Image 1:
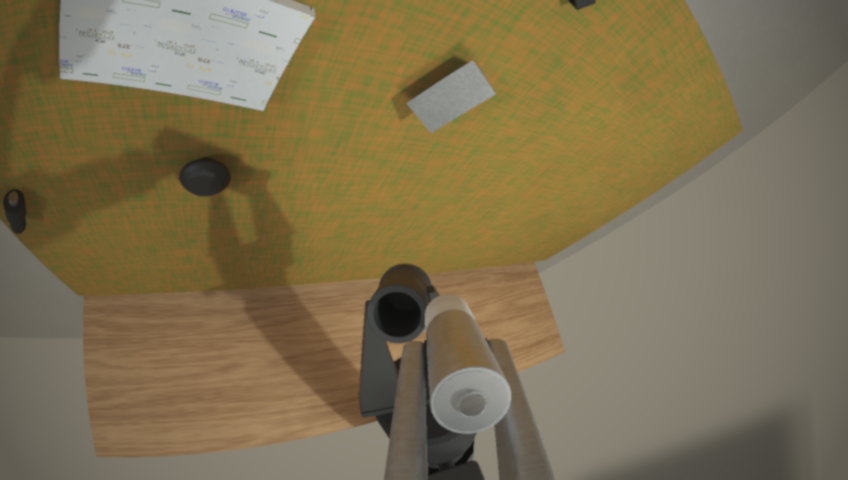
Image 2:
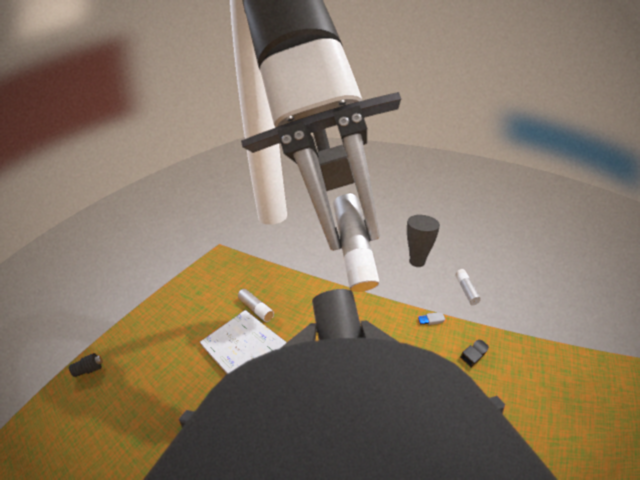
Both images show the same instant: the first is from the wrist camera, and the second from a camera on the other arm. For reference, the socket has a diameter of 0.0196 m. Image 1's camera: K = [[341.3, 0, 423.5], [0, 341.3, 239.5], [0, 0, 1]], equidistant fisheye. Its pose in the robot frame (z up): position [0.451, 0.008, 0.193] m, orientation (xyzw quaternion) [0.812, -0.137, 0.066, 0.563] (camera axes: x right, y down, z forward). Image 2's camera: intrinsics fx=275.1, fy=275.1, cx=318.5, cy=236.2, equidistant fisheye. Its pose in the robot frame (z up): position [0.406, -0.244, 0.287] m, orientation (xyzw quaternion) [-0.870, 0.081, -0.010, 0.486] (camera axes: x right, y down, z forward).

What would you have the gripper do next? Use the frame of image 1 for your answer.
Tilt the grasped battery's back end 2 degrees left, pivoting on its leading end. Move the grasped battery 20.2 mm left and 1.8 mm farther from the camera. Then slide it straight in.
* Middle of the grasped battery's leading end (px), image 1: (447, 316)
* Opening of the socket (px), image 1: (397, 315)
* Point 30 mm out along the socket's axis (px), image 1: (388, 343)
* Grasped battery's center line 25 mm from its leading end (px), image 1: (453, 338)
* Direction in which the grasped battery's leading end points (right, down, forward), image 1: [-0.02, -0.09, 1.00]
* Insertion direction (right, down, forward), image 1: [0.02, -0.09, 1.00]
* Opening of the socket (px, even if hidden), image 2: (332, 297)
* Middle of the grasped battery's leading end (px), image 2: (364, 286)
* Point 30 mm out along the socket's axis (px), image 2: (324, 254)
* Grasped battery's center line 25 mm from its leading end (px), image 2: (356, 250)
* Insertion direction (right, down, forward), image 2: [0.16, 0.83, -0.53]
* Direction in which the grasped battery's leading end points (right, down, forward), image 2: [0.12, 0.84, -0.53]
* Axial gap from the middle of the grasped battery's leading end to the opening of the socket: 1.0 mm
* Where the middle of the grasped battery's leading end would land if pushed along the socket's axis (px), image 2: (365, 288)
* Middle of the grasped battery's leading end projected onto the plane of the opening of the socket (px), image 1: (447, 315)
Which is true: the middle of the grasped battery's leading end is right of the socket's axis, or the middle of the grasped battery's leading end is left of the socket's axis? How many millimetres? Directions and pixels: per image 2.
20.1 mm right
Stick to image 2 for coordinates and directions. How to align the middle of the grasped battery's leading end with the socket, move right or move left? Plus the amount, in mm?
20.1 mm left
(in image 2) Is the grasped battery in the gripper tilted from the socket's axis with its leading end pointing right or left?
Left
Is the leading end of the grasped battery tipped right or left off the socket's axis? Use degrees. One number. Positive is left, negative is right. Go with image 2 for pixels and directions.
2
